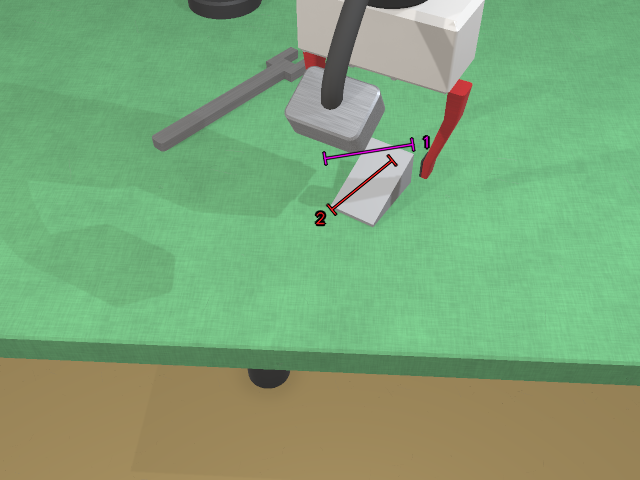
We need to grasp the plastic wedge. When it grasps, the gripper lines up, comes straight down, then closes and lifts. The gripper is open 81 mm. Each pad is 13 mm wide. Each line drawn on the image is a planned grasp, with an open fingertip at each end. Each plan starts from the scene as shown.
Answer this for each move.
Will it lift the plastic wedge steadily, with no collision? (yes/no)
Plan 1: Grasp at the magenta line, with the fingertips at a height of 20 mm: no
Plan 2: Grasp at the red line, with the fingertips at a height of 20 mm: no
